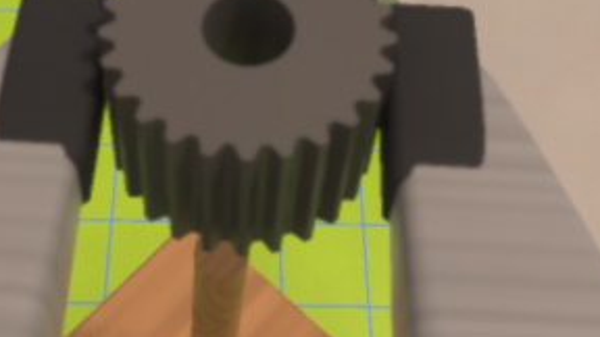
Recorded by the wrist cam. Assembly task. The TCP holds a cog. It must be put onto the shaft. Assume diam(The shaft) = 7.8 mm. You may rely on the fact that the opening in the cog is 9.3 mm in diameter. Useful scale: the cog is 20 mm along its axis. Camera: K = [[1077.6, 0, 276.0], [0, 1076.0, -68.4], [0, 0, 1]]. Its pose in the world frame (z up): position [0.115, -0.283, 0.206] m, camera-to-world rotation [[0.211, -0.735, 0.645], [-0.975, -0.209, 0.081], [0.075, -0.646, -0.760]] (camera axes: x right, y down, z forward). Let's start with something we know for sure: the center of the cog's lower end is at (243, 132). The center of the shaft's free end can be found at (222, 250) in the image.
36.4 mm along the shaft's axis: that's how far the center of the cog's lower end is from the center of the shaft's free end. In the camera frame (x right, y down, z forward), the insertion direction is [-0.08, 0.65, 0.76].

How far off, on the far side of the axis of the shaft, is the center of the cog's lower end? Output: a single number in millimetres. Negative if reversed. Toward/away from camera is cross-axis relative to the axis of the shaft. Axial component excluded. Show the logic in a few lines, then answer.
Leading end at (243, 132), shaft at (222, 250)
Gap along the axis ≈ 36.4 mm
Pushed straight on, it lands at (229, 264)
Its miss has a component of 13.2 px toward the camera
Scale that way ≈ 6.87 px/mm
Offset = 13.2 / 6.87 = 1.9 mm
Final answer: -1.9
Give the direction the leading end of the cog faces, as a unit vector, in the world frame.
[0.00, -0.03, -1.00]
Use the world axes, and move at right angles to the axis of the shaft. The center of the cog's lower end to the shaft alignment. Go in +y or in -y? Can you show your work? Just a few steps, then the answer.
Move right ≈ -1.2 mm, along [0.15, -0.99, 0.00]
Move away from the camera ≈ 1.9 mm, along [0.99, 0.15, 0.00]
y: -1.2 × -0.99 + 1.9 × 0.15 = 1.5 mm
Final answer: +y
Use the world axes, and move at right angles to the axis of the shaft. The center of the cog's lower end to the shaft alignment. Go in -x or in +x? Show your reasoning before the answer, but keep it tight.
Move right ≈ -1.2 mm, along [0.15, -0.99, 0.00]
Move away from the camera ≈ 1.9 mm, along [0.99, 0.15, 0.00]
x: -1.2 × 0.15 + 1.9 × 0.99 = 1.7 mm
Final answer: +x
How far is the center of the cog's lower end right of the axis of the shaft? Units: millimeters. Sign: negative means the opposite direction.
1.2
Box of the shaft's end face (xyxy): [194, 224, 249, 277]
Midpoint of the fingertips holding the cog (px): (248, 18)
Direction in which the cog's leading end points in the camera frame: [-0.05, 0.65, 0.76]
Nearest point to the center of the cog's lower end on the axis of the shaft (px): (234, 117)
